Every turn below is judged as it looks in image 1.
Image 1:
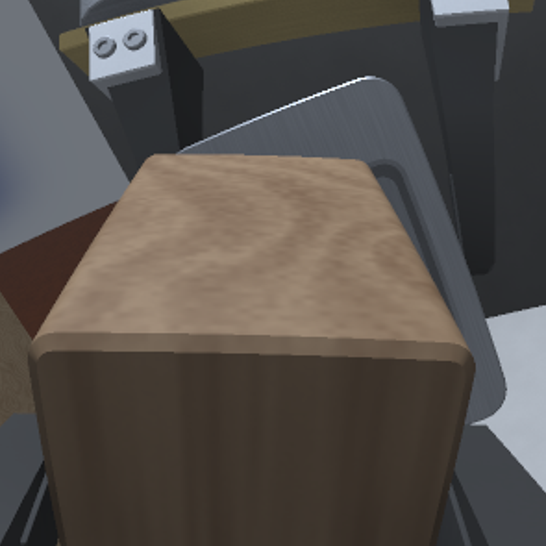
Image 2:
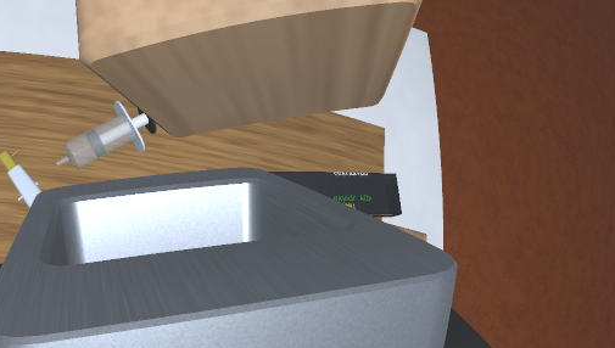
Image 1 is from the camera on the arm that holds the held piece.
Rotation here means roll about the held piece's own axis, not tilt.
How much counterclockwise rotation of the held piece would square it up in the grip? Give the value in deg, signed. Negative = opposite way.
0
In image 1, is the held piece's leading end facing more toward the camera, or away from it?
Away
